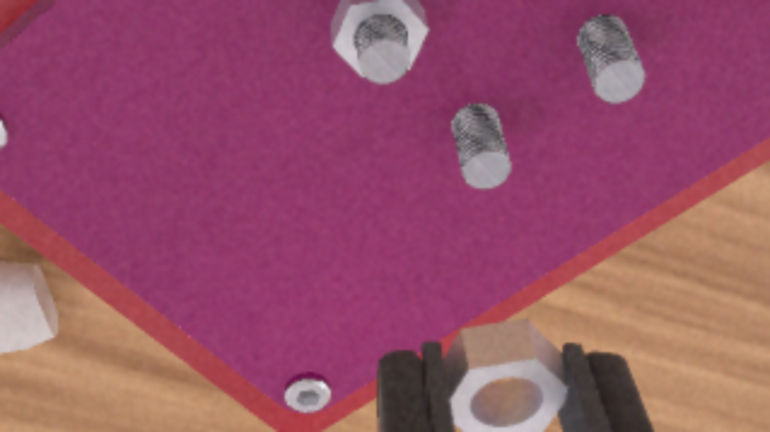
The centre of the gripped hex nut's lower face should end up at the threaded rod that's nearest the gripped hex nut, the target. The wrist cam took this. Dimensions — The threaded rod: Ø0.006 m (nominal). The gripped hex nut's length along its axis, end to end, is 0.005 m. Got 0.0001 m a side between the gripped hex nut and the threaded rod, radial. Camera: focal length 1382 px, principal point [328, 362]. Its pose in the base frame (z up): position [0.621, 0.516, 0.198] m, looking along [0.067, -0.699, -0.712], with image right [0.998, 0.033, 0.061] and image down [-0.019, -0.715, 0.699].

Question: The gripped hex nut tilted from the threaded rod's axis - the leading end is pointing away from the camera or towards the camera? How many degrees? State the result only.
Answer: Towards, 2°
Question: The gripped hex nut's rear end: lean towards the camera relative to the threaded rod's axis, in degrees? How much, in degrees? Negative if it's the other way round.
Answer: -2
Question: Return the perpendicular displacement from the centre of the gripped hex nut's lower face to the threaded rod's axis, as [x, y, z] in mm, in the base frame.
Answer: [-5.5, -0.3, 0.0]
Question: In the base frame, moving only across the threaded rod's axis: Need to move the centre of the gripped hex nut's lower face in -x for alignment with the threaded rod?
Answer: Yes
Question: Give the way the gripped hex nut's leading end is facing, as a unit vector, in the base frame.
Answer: [-0.02, 0.02, -1.00]
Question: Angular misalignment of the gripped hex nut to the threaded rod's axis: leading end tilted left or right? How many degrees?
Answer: Left, 1°
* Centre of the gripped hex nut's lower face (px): [496, 359]
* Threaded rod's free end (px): [384, 62]
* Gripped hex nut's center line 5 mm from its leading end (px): [506, 401]
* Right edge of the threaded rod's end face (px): [410, 57]
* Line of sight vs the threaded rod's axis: 33°
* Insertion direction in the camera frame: [-0.06, -0.70, 0.71]
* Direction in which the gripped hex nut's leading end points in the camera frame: [-0.08, -0.72, 0.69]
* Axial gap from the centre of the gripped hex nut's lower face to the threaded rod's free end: 48.1 mm
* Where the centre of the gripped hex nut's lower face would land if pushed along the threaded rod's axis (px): [433, 60]
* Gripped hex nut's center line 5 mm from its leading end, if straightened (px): [505, 400]
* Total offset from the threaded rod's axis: 5.5 mm
